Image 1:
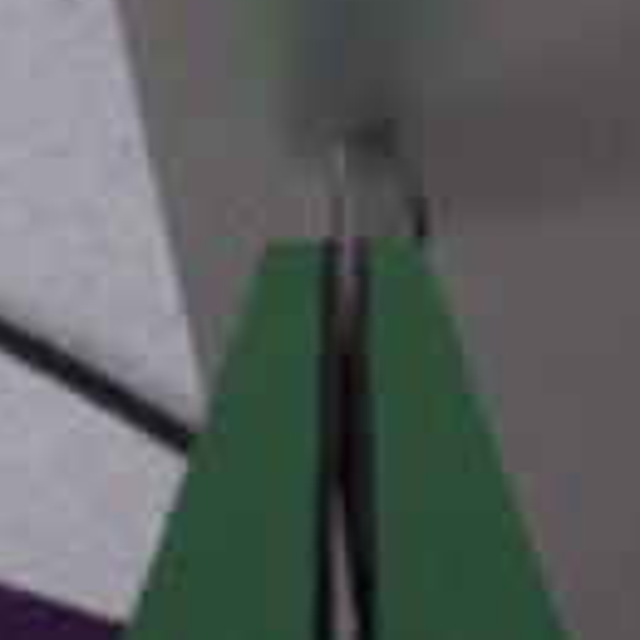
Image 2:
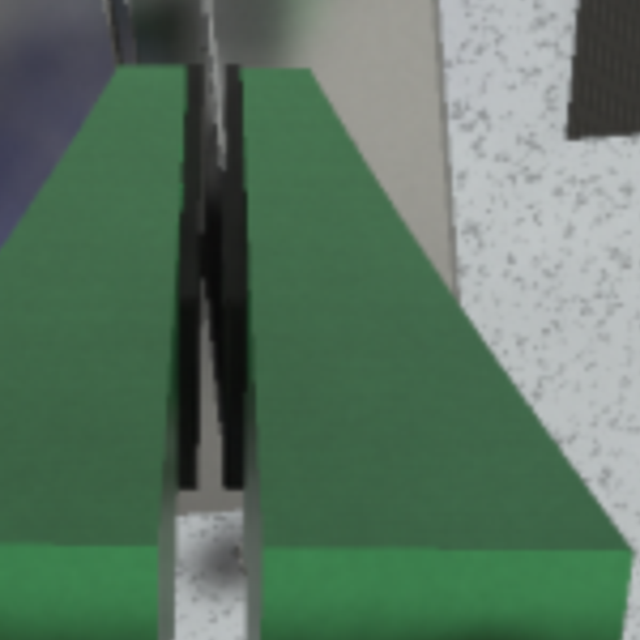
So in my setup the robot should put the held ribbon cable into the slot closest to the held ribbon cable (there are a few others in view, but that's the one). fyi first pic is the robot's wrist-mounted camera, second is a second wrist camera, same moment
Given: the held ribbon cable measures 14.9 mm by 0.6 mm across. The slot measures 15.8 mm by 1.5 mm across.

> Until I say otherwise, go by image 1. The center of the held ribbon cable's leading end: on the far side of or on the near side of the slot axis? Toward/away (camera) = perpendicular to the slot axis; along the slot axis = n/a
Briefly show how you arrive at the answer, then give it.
Image 1: tip at (344, 205), slot at (414, 185)
Image 2: tip at (214, 77), slot at (129, 82)
Let g be the gap along the axis, d the offset away from image 1's camera, and s the offset to the right in image 1
s ≈ -7.0 mm
In image 1 it looks 1.4 mm out along the axis: 0.63 g + 0.78 d + 0.03 s = 1.4
In image 2 it looks -1.2 mm out along the axis: 0.44 g - 0.89 d + 0.14 s = -1.2
Solving: g = 1.4 mm, d = 0.9 mm
Final answer: far side

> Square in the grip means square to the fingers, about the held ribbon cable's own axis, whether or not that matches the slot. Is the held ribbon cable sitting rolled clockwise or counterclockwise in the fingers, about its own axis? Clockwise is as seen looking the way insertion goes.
counterclockwise

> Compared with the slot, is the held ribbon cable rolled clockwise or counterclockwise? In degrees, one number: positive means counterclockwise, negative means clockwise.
-2
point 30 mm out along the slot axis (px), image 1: (433, 434)
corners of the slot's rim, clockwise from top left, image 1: (398, 120), (413, 119), (429, 247), (415, 248)
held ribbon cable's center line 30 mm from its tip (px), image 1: (344, 462)
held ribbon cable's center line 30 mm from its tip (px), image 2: (212, 278)
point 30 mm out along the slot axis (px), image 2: (106, 281)
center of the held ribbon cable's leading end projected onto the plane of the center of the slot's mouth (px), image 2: (214, 70)
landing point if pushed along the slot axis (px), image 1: (344, 195)
